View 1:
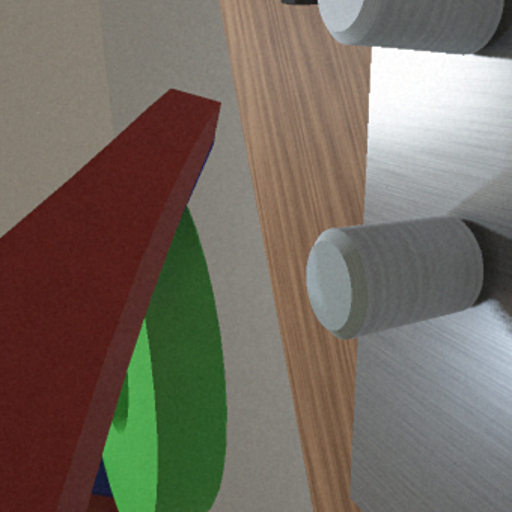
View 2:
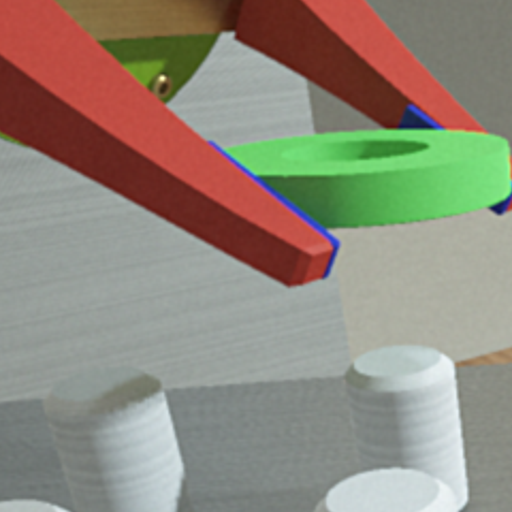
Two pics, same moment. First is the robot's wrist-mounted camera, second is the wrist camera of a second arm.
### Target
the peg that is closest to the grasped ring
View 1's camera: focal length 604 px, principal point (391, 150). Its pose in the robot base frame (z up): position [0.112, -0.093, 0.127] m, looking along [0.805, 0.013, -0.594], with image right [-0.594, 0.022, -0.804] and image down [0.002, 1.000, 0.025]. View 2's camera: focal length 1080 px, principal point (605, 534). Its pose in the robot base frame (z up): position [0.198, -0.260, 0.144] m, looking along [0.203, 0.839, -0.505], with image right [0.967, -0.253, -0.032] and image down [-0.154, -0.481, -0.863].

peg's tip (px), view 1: (327, 285)
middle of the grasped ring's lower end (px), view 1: (165, 329)
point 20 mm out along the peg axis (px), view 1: (219, 304)
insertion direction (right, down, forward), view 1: [0.80, -0.03, 0.59]
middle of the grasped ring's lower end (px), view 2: (362, 198)
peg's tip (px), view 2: (397, 360)
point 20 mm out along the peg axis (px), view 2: (383, 252)
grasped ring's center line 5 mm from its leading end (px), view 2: (359, 168)
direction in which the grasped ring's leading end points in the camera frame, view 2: [0.03, 0.89, 0.46]
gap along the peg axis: 29.2 mm
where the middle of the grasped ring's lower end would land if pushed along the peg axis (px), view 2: (385, 358)
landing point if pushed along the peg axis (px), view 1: (333, 296)
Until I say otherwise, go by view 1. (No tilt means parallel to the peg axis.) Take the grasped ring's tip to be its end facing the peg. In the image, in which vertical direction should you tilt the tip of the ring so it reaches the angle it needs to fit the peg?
Down
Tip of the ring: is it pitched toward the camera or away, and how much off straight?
Toward, 2°
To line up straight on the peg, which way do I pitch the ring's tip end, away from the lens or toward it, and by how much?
Away from the lens, 2°
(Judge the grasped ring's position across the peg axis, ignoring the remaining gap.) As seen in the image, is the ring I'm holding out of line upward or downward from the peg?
downward
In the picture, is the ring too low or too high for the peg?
It's too low in the picture.
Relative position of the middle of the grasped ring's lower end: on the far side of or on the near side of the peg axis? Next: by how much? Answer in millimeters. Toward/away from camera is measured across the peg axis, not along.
1.5 mm to the near side
